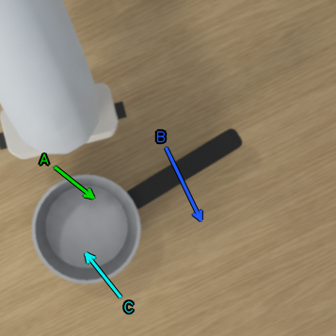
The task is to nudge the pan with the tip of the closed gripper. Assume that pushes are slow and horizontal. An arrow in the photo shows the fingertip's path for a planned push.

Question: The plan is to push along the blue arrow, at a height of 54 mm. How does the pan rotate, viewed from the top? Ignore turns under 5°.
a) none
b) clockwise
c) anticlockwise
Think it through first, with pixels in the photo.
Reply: The push goes from [166, 148] to [200, 219].
In the photo, it goes mostly down.
The center of mass is at [94, 223].
The push's line passes right of the center of mass.
Pushing down, right of the center of mass, turns it clockwise.
Answer: b
